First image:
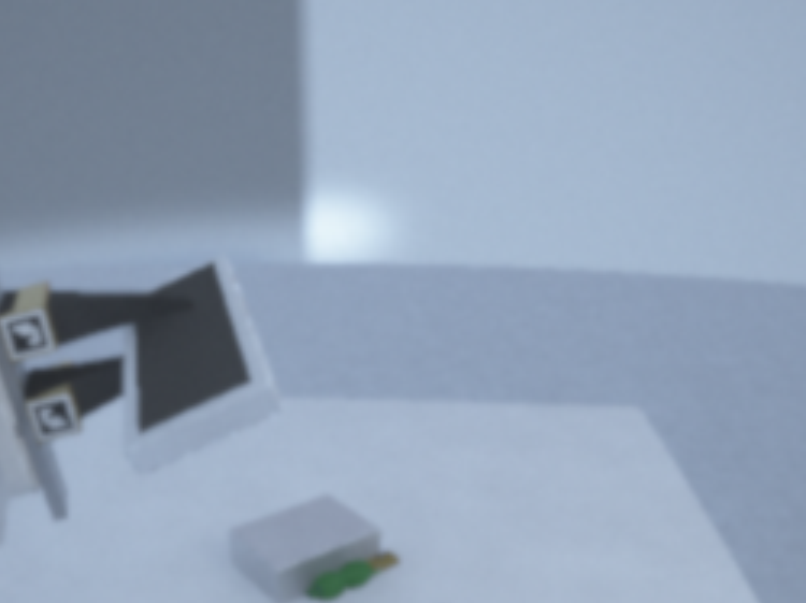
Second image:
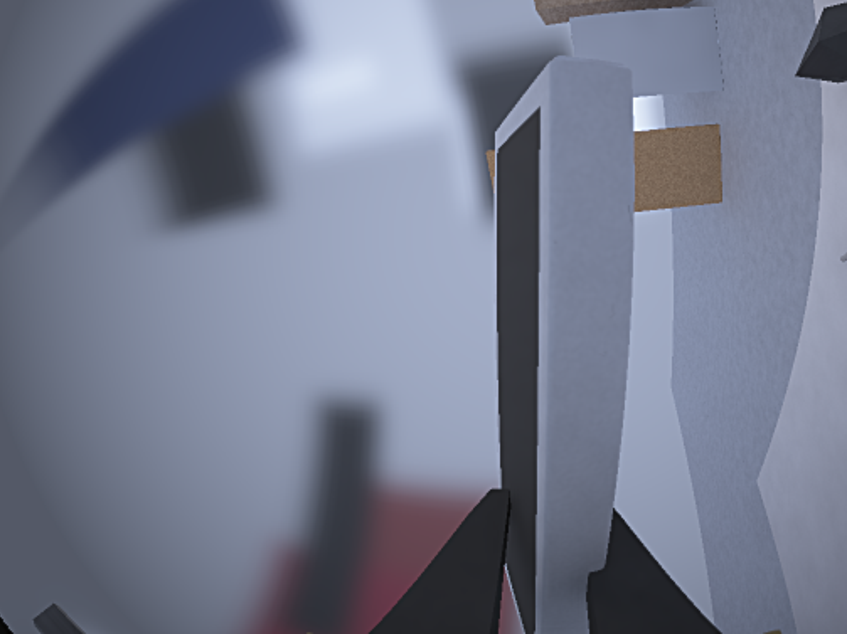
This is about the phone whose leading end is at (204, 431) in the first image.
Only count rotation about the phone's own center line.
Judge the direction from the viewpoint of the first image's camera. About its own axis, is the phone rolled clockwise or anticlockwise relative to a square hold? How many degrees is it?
anticlockwise, 14.1 degrees
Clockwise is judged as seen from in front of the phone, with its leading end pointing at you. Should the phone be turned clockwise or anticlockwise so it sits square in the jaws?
clockwise
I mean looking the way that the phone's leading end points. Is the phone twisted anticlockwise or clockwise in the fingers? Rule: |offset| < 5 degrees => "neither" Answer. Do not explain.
clockwise
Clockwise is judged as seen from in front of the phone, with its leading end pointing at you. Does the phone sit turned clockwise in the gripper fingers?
no
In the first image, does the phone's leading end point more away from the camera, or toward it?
toward
